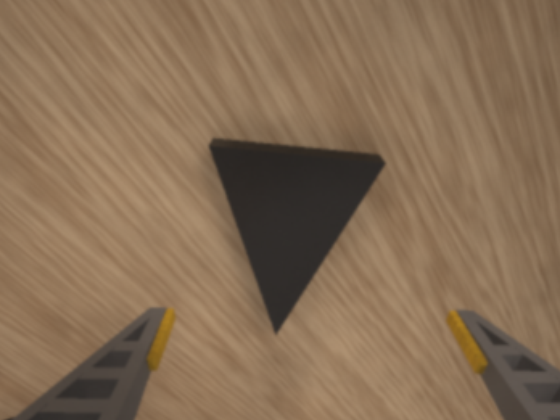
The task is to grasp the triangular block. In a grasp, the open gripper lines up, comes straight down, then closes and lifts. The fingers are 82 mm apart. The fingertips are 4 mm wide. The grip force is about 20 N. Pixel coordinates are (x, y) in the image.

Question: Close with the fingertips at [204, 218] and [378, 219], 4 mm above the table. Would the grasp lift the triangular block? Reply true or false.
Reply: true
